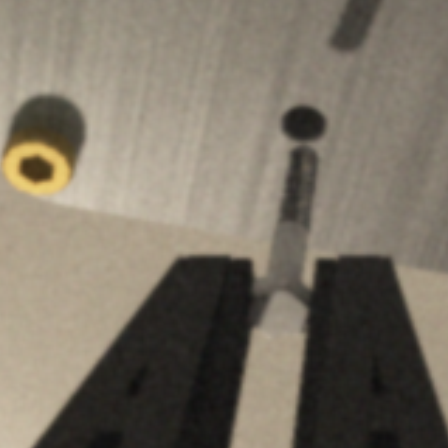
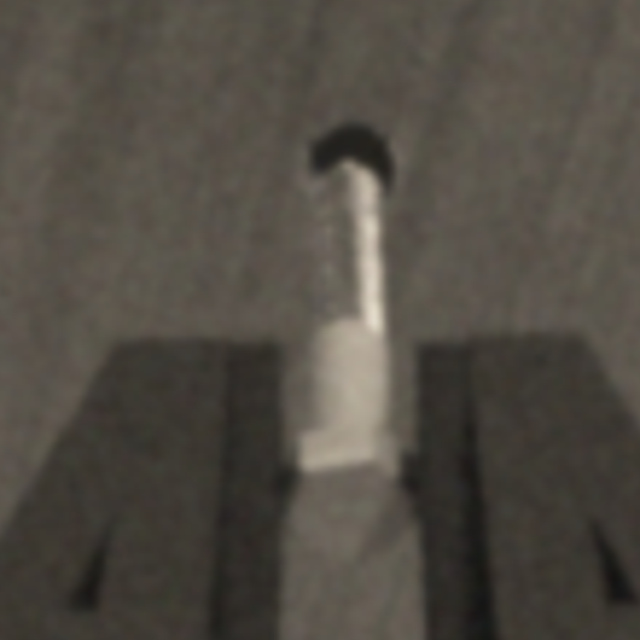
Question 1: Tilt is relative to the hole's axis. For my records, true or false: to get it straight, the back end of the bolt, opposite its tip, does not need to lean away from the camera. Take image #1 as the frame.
False
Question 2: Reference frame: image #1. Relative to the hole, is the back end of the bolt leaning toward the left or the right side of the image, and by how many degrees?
Toward the left side, 3.2 degrees
